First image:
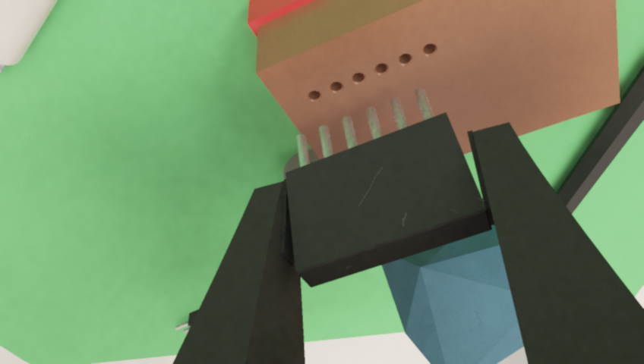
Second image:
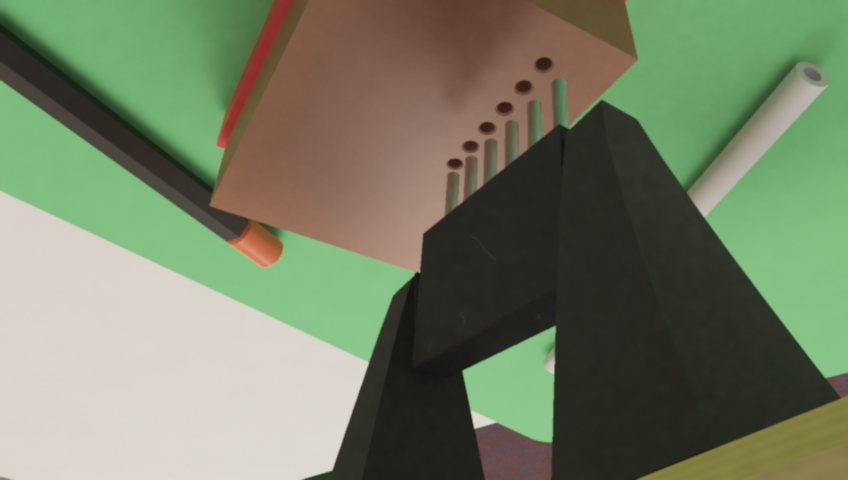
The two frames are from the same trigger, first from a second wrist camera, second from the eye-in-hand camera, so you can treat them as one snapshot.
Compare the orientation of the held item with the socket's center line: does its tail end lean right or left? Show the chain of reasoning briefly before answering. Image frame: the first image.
Leading end at (358, 115)
30 mm back along its center line: (389, 237)
If it were straight, that would be at (376, 240)
The difference has a component of 13.4 px right
At about 6.13 px/mm, that's 13.4 / 6.13 = 2.2 mm
Its tail end leans asin(2.2 / 30) = 4° that way, so its leading end points left
Final answer: right
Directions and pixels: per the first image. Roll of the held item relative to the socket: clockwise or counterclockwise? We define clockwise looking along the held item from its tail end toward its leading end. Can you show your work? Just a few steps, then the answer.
Across its leading end, its midline runs from (298, 138) to (422, 90)
Matched to the socket, that would run from (299, 140) to (421, 87)
So it's rolled about 3° clockwise
Final answer: clockwise
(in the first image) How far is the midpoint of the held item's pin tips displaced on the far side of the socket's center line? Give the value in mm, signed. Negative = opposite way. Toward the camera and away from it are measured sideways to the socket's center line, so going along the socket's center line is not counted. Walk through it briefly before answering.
The first image: leading end at (358, 115), socket at (370, 73)
The second image: leading end at (501, 133), socket at (495, 118)
Let g be the gap along the axis, d the offset away from the first image's camera, and s the offset to the right in the first image
s ≈ -3.6 mm
In the first image it looks 7.6 mm out along the axis: 0.64 g + 0.77 d + 0.02 s = 7.6
In the second image it looks 2.2 mm out along the axis: 0.7 g - 0.55 d + 0.45 s = 2.2
Solving: g = 8.0 mm, d = 3.3 mm
Final answer: +3.3
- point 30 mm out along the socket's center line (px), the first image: (389, 187)
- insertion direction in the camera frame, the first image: [-0.05, -0.77, 0.63]
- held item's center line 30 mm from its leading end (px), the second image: (498, 317)
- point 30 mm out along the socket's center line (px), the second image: (502, 276)
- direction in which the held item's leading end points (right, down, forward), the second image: [0.07, -0.85, 0.52]
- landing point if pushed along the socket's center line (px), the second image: (499, 96)
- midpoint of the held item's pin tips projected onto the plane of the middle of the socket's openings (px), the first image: (354, 88)
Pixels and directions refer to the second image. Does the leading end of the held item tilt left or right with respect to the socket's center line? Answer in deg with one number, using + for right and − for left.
+3
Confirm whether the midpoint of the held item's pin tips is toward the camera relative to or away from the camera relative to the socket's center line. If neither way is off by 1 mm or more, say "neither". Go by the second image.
toward
